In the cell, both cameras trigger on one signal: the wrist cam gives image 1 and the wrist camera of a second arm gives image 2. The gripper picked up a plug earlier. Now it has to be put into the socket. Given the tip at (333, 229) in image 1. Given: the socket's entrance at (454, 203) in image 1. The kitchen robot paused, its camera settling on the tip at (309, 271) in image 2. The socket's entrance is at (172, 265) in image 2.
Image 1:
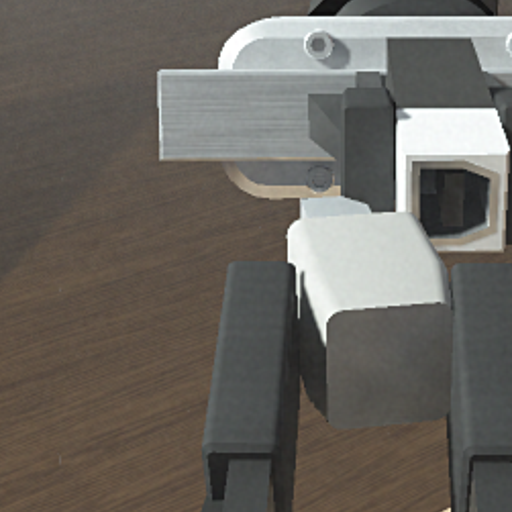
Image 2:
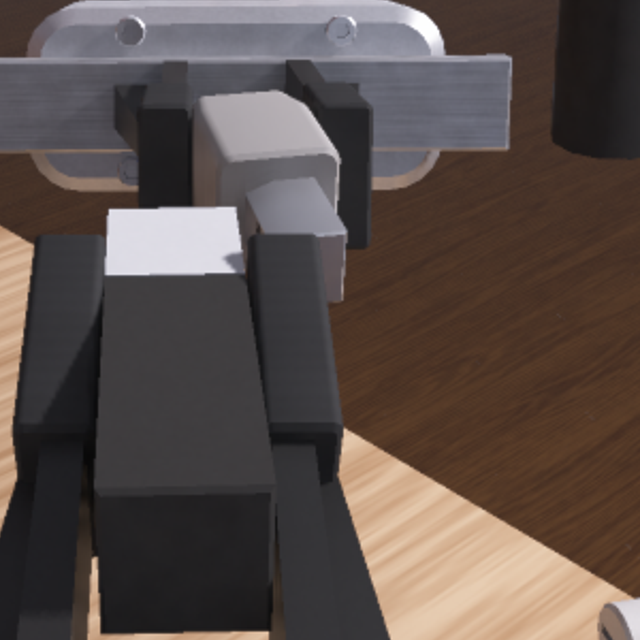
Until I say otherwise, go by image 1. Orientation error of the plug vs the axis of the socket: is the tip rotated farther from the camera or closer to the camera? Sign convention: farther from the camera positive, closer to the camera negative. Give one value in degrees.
+1

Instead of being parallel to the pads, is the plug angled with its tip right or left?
Left

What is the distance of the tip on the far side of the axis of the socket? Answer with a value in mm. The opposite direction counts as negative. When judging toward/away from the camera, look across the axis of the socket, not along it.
+0.6

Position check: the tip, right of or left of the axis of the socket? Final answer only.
Left

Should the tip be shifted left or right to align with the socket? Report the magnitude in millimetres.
Right, 13.4 mm

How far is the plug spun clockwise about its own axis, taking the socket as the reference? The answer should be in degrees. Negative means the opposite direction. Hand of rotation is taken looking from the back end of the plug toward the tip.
0
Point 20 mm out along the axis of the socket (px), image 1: (473, 291)
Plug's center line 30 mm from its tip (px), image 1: (389, 365)
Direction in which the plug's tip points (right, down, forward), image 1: [-0.18, -0.36, 0.92]
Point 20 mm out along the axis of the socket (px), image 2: (168, 177)
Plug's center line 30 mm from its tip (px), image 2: (239, 140)
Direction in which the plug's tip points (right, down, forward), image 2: [0.18, 0.46, -0.87]
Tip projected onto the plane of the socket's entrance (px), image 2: (311, 281)
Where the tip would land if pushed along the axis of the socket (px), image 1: (333, 221)

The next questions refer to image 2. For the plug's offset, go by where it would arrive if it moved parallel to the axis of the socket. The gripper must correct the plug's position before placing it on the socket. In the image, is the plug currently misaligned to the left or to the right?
To the right

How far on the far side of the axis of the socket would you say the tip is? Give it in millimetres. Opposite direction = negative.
+3.9

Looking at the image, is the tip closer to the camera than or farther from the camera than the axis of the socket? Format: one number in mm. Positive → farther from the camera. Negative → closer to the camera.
+3.9
